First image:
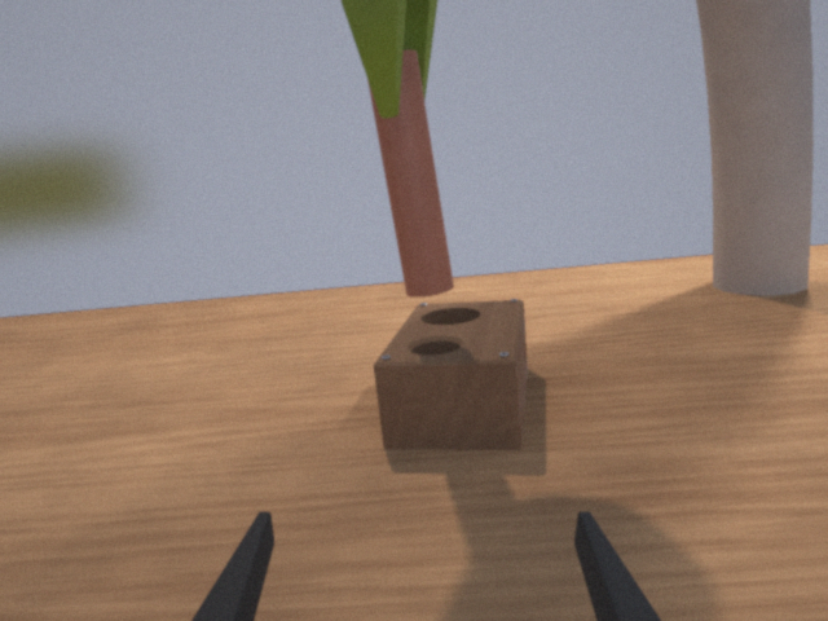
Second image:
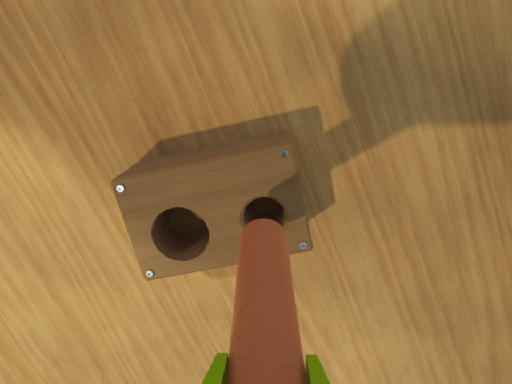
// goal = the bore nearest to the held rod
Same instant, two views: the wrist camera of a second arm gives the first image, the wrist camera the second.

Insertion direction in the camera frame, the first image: [0.10, 0.96, 0.25]
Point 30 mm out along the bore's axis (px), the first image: (429, 284)
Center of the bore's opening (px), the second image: (264, 218)
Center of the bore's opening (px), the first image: (435, 345)
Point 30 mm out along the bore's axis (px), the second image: (263, 241)
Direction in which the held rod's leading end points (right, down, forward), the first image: [0.17, 0.95, 0.26]
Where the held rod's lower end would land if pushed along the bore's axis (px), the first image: (435, 345)
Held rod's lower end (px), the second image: (263, 239)
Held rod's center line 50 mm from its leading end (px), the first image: (411, 183)
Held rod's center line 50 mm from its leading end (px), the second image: (264, 304)
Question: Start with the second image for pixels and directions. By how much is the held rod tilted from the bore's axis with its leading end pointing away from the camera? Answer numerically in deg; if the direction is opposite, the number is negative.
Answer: -4
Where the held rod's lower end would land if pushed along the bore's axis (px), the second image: (264, 218)
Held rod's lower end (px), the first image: (430, 290)
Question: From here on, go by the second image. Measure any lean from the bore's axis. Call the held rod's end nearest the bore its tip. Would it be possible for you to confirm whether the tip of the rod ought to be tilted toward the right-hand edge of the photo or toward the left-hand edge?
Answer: It ought to be tilted toward the right-hand edge.
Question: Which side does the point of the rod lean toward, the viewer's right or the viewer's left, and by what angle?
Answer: The viewer's left, 2°
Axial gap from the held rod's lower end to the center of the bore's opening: 27.3 mm
